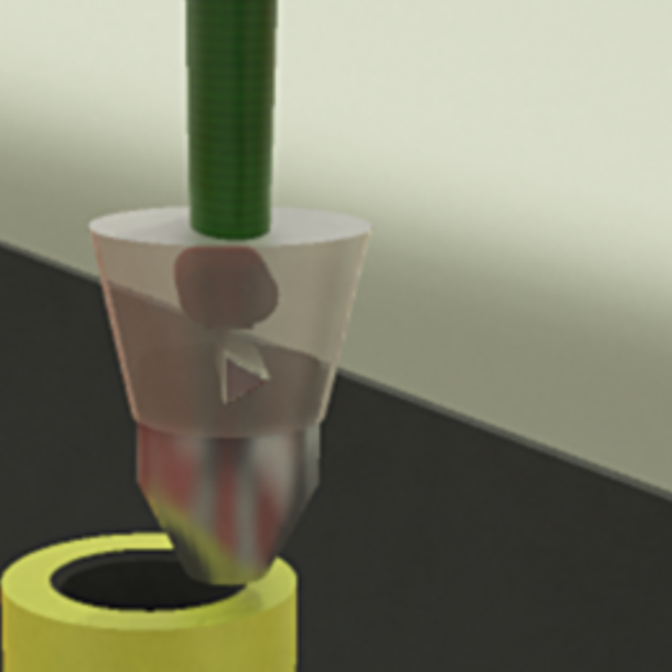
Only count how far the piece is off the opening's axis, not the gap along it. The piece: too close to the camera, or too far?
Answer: Too close

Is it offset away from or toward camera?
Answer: Toward

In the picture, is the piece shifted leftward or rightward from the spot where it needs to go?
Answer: It's shifted rightward.

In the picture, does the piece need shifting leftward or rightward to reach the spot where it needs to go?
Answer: It needs shifting leftward.

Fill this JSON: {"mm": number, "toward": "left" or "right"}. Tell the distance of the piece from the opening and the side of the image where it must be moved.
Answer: {"mm": 5, "toward": "left"}
